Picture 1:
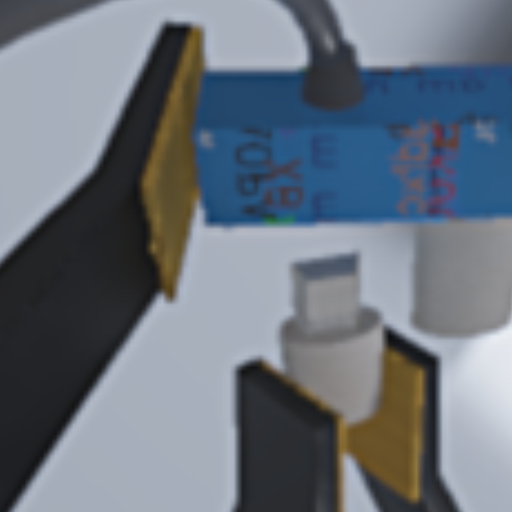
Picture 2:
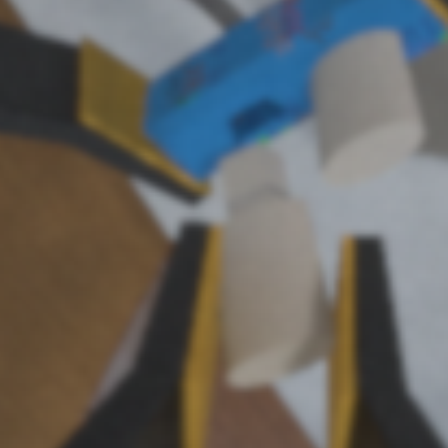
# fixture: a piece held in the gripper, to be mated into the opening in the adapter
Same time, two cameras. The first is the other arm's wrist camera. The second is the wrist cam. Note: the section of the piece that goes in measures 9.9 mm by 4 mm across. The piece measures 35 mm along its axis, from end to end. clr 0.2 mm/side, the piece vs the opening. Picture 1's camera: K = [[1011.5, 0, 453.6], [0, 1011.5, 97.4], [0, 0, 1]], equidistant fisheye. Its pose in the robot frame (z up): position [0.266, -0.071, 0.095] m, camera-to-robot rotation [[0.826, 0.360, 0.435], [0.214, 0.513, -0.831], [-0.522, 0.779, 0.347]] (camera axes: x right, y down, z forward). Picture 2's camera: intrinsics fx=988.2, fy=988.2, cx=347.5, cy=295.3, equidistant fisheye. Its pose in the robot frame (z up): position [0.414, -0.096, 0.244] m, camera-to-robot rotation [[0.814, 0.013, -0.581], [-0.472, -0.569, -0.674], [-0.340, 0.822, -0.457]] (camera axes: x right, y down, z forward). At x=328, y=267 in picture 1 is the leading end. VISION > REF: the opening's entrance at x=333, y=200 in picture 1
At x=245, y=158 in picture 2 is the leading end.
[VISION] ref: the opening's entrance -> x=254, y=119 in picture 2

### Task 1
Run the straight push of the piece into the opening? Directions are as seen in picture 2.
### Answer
No. Swing the piece's back end 6° to the left and 7° nearer to the camera, pivoting on its leading end. Turn it 9° anticlockwise, as seen from its back end. Shift the piece 1.5 mm to the right and 0.5 mm further from the camera. Then slide it straight in.
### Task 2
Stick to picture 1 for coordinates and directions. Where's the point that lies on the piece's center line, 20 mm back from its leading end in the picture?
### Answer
x=331, y=353
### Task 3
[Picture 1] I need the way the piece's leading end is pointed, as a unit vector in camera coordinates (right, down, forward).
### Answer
[0.06, -0.76, -0.64]
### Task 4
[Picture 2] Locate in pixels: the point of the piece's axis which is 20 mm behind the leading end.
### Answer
x=264, y=265
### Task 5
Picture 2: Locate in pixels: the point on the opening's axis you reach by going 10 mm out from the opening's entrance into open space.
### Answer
x=255, y=159
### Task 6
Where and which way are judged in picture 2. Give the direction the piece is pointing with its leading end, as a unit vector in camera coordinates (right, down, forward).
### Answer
[-0.19, -0.80, 0.57]
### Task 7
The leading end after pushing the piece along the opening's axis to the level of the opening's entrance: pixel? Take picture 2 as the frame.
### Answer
x=244, y=116
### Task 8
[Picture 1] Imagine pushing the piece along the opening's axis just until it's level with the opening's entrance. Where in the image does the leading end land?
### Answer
x=326, y=206
